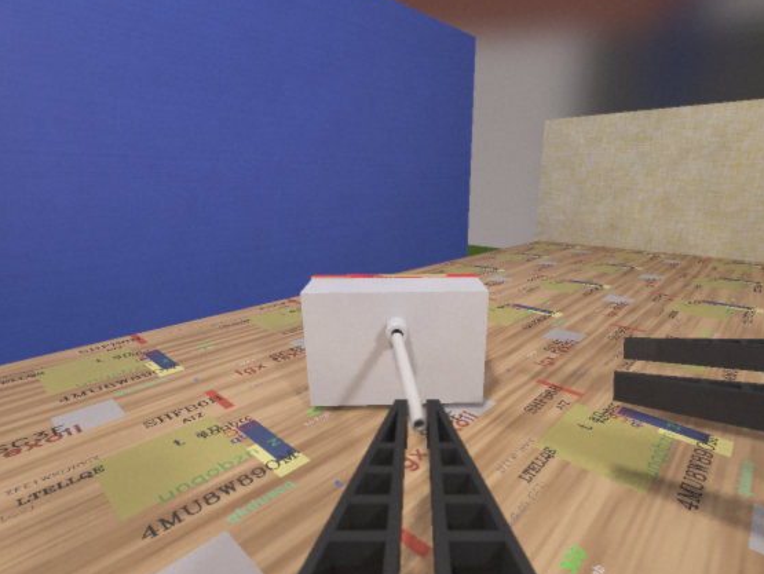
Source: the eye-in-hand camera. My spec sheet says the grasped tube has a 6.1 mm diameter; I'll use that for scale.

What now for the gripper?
Tilt the grasped tube's tail end 5 degrees left, pivoting on its tip. Then guide it straight in.

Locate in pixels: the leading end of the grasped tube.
(397, 338)

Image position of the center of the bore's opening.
(396, 334)

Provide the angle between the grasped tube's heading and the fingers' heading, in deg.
8 degrees

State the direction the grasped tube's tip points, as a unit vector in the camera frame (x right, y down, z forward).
[-0.14, -0.32, 0.94]

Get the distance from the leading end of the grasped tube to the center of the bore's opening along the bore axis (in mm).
4.1 mm

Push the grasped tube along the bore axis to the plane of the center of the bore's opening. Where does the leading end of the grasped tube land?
(397, 335)
